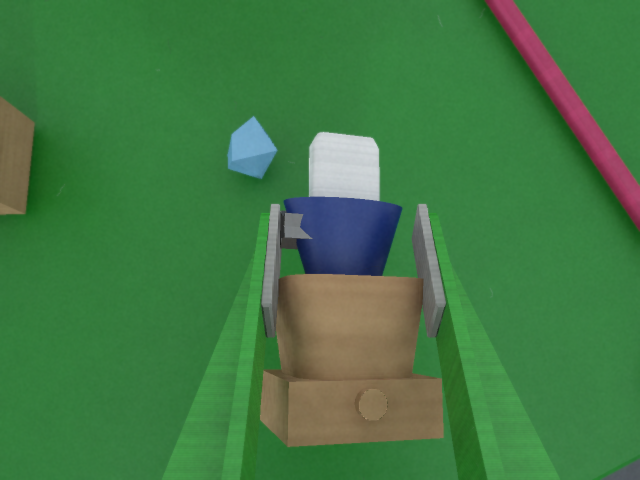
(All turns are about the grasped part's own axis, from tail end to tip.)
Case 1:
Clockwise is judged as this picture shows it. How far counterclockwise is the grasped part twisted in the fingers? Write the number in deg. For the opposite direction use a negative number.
-17
